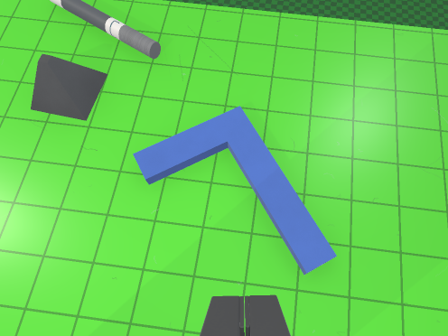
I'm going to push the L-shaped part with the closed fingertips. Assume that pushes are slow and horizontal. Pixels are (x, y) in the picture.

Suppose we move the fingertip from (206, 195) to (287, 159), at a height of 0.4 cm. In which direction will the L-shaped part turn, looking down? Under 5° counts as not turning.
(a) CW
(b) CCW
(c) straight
b
